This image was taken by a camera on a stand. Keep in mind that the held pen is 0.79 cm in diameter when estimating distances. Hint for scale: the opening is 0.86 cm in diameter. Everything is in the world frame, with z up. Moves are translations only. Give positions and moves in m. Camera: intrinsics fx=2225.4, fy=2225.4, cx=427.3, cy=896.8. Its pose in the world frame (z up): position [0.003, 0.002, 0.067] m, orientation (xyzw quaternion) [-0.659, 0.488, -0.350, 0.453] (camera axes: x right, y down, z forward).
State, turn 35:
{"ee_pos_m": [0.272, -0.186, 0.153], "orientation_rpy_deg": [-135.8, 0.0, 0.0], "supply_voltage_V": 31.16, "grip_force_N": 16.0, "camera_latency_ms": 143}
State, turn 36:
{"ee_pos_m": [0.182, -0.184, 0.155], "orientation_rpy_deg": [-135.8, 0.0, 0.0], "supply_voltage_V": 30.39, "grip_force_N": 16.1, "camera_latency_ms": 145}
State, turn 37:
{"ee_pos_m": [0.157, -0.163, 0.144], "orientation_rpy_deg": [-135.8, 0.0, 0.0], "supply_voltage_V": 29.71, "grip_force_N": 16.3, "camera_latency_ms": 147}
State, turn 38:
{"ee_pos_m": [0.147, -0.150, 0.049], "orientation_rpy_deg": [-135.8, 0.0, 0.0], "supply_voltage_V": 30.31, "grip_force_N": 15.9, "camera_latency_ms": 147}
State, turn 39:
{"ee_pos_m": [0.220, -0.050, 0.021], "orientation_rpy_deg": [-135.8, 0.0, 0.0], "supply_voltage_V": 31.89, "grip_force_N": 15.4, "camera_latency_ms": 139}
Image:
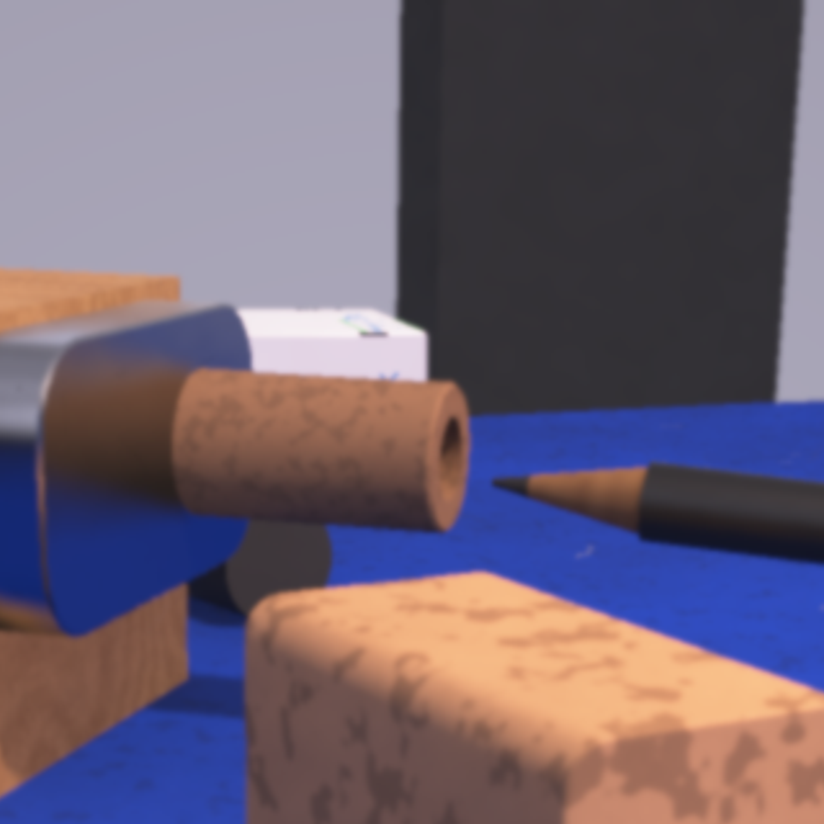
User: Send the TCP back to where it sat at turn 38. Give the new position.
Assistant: [0.147, -0.150, 0.049]
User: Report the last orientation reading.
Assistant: [-135.8, 0.0, 0.0]
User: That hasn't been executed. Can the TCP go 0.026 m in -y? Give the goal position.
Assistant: [0.220, -0.076, 0.021]
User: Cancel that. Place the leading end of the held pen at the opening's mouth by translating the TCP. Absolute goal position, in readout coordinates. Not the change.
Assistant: [0.223, -0.045, 0.023]
